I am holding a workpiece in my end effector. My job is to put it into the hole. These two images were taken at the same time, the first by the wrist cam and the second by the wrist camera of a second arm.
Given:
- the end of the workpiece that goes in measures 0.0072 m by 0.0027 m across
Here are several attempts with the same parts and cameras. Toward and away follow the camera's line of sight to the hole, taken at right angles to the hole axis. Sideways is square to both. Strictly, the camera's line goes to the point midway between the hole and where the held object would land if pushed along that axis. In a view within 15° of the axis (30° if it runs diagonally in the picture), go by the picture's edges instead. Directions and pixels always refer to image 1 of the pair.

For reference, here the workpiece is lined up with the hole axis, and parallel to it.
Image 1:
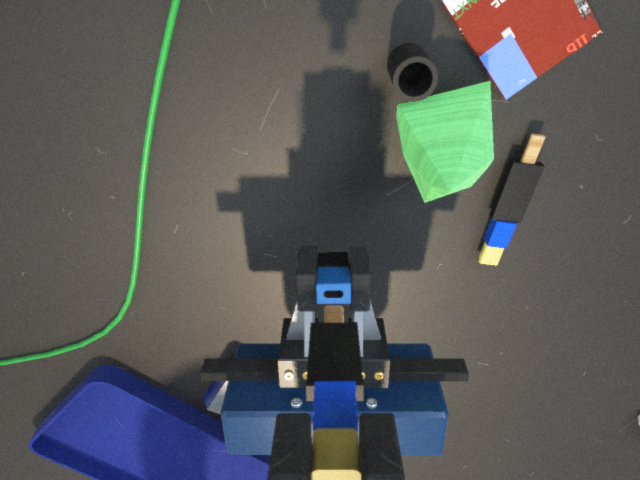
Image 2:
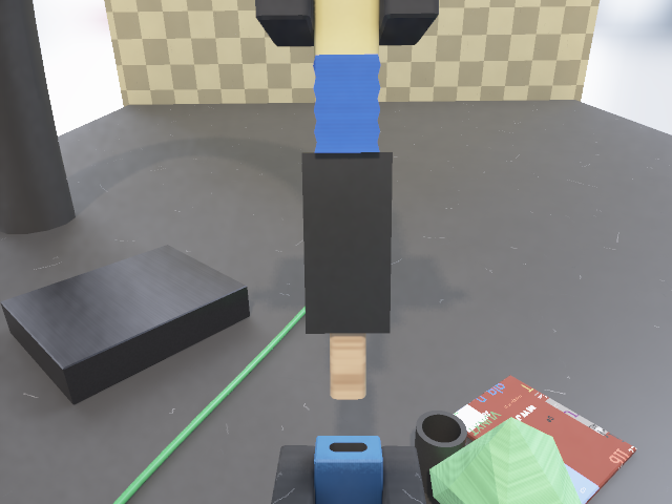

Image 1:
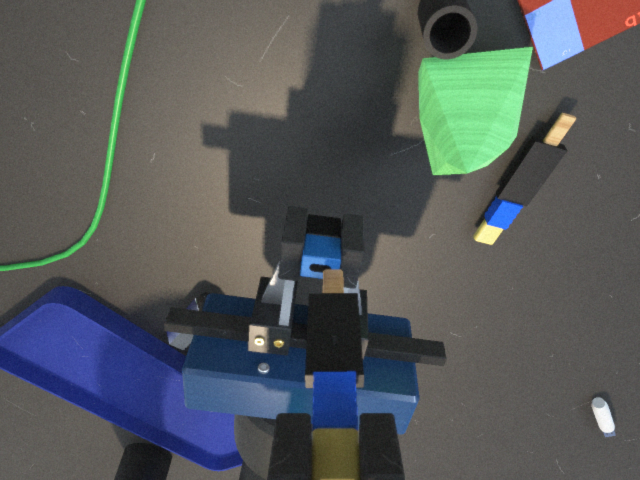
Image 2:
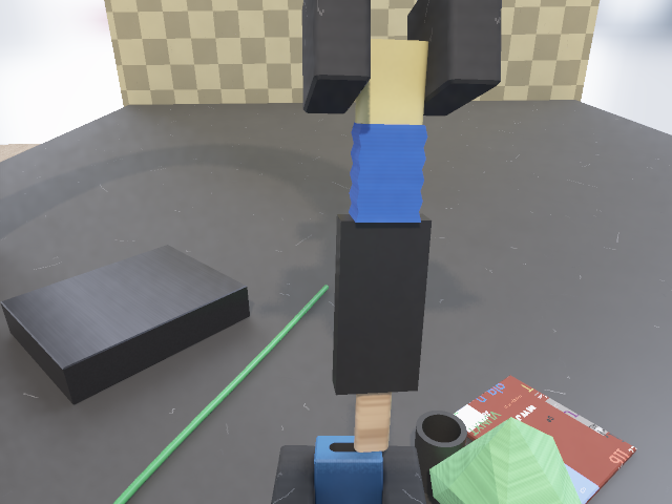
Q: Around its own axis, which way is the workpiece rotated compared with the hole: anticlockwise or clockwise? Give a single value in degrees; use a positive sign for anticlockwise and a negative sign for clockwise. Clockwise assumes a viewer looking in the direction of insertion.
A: 8
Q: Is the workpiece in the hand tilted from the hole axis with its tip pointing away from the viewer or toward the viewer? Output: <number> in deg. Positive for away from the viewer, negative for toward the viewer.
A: -5
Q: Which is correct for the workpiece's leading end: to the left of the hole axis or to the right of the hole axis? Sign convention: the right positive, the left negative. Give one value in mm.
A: 5
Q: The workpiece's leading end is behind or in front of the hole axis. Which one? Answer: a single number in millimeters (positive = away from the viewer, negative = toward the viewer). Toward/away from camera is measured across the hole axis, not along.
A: 1
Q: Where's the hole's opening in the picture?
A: (320, 268)
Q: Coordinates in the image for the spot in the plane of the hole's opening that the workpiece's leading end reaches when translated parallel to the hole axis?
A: (332, 271)
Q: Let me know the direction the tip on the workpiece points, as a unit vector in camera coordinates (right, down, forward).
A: [0.01, -0.57, 0.82]

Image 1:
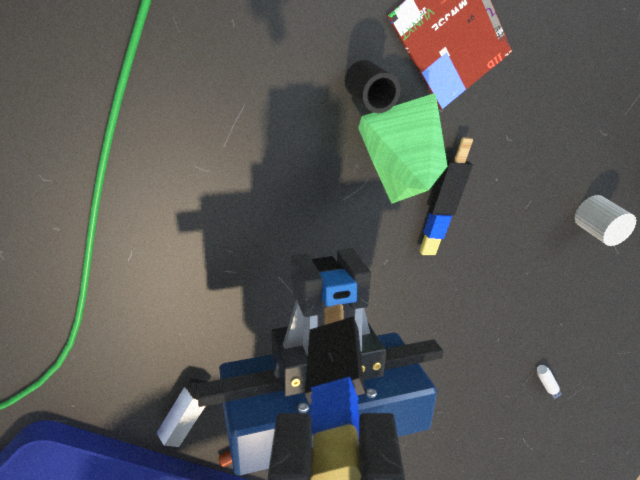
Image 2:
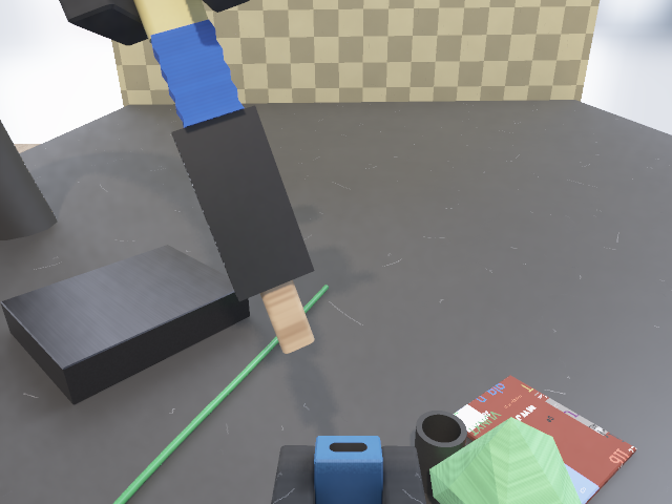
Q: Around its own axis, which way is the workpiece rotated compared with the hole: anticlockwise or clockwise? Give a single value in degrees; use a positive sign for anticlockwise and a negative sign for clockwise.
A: 18
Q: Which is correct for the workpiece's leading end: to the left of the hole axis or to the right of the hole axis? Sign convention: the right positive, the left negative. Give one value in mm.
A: -6
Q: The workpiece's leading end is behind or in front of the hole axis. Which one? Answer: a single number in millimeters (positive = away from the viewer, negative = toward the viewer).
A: -10
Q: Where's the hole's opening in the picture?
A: (341, 294)
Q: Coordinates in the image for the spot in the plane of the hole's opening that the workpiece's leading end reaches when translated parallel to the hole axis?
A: (318, 286)
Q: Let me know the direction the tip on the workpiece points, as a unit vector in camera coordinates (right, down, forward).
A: [0.02, -0.36, 0.93]

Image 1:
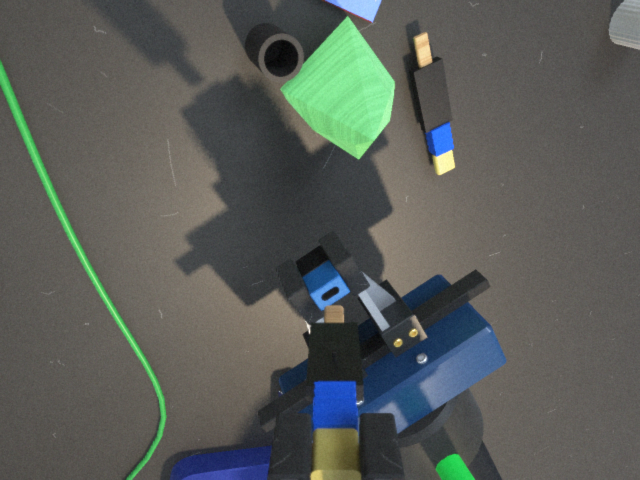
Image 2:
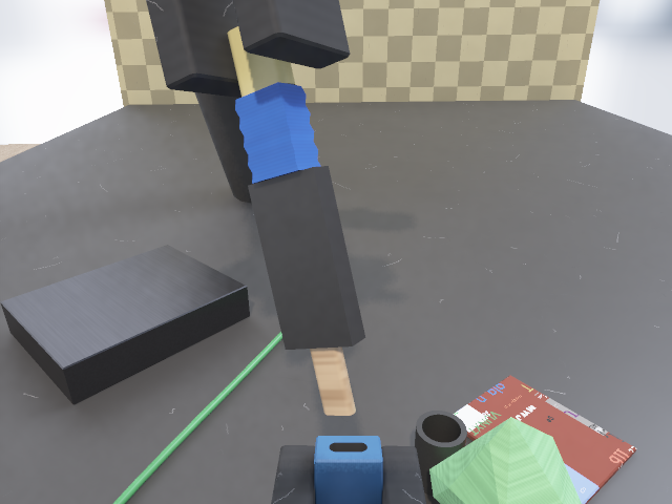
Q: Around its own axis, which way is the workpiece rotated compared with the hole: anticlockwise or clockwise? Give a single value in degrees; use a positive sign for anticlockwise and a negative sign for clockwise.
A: -30
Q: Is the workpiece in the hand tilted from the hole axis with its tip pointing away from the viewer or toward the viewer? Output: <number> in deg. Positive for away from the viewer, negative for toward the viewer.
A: 6
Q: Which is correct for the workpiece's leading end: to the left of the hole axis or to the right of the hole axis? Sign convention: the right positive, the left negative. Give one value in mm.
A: -1
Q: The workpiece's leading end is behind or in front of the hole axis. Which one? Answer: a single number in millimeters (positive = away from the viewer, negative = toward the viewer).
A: 1
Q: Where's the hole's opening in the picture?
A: (330, 293)
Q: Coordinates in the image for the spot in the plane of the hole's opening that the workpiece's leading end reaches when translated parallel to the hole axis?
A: (328, 297)
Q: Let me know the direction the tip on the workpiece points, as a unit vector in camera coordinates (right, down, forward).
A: [0.02, -0.36, 0.93]

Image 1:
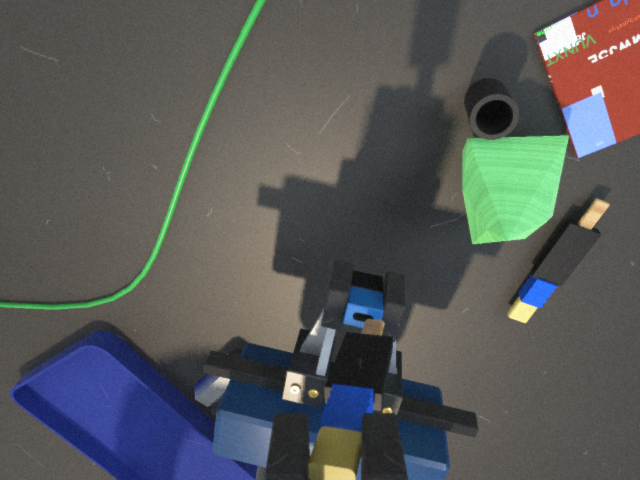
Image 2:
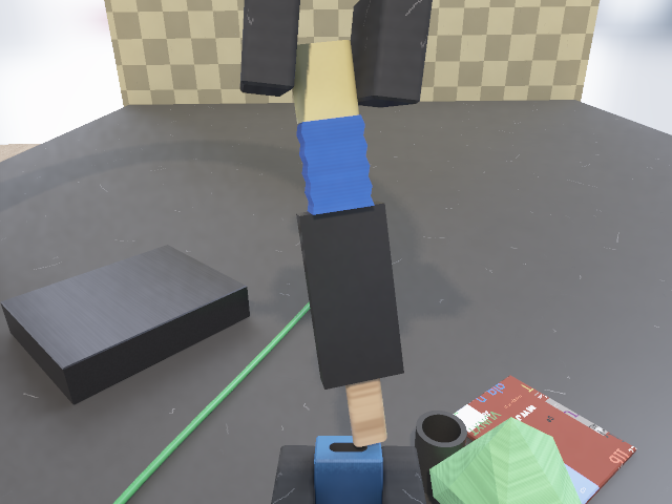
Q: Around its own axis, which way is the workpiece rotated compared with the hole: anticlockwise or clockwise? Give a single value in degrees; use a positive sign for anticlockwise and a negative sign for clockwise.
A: 12
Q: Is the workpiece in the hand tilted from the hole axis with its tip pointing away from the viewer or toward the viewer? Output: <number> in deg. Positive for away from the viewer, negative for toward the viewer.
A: 2
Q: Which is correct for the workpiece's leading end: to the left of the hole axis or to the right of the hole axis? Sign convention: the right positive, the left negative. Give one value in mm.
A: 4
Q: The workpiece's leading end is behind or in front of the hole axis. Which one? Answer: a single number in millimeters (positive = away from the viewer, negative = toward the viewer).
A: 1
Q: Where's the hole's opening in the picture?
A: (363, 317)
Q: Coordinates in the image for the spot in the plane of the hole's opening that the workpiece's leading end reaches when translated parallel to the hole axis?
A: (374, 320)
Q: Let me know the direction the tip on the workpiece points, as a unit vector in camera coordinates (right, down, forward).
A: [0.23, -0.28, 0.93]

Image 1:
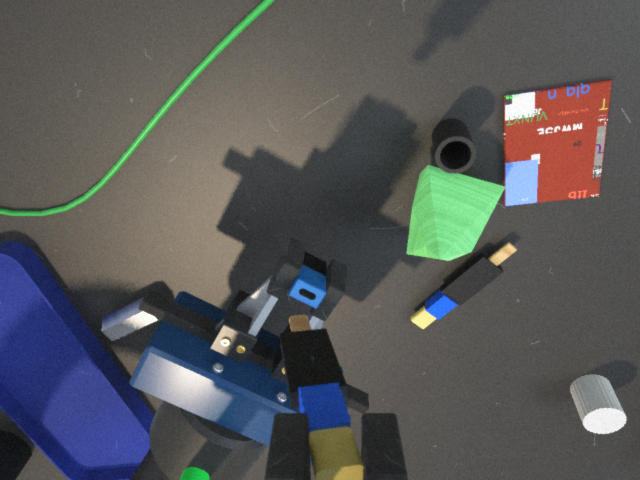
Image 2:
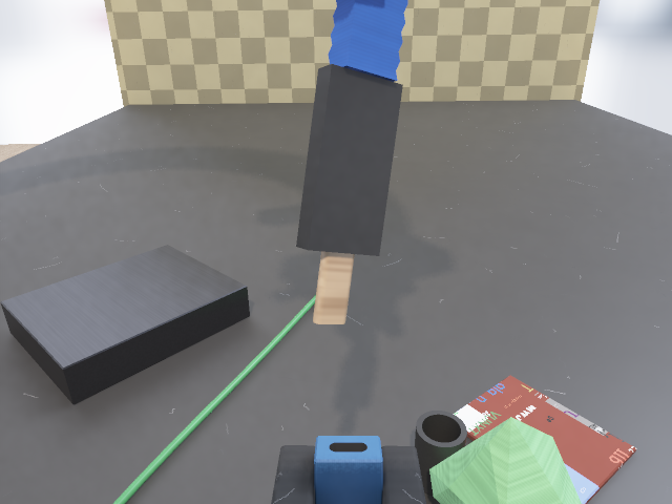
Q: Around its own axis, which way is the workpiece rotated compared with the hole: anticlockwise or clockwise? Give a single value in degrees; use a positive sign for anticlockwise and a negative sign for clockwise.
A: 30
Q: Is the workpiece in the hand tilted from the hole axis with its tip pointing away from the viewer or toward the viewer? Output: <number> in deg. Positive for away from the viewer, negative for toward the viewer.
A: 4
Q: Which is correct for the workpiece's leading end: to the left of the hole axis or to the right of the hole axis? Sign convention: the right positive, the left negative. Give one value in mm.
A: -3
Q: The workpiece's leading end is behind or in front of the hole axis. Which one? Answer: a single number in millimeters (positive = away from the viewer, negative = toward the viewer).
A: -3
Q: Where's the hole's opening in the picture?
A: (307, 294)
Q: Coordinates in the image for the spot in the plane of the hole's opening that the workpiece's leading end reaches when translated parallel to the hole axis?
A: (301, 286)
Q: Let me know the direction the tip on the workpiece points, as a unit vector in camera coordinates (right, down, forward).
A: [-0.16, -0.31, 0.94]
